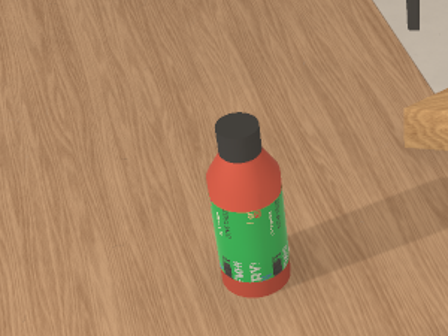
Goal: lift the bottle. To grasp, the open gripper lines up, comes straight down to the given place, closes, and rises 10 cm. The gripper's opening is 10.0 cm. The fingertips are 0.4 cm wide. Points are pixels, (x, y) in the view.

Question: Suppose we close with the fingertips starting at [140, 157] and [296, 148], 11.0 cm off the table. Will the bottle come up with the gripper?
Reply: Yes.
